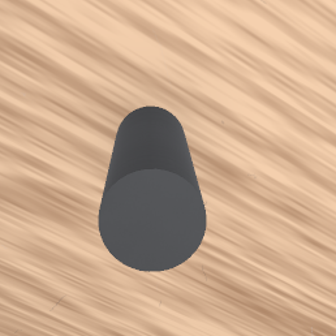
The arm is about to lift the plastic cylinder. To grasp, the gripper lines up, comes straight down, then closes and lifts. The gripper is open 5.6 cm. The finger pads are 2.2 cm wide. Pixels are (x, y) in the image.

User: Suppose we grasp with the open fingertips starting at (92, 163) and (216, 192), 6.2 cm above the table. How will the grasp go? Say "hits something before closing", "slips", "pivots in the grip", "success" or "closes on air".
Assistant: success
